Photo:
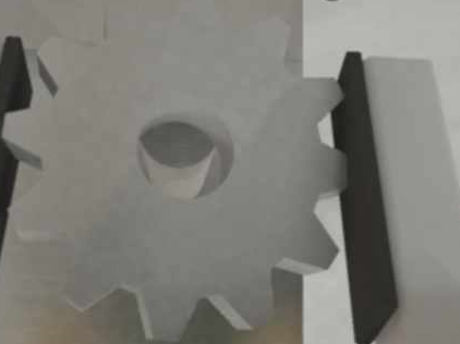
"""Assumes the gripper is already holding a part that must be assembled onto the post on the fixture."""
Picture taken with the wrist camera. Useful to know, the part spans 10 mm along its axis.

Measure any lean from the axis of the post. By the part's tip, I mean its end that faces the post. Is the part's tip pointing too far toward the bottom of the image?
Yes
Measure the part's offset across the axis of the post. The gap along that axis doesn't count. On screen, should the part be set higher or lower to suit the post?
higher
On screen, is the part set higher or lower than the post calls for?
lower
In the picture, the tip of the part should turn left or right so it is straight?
right
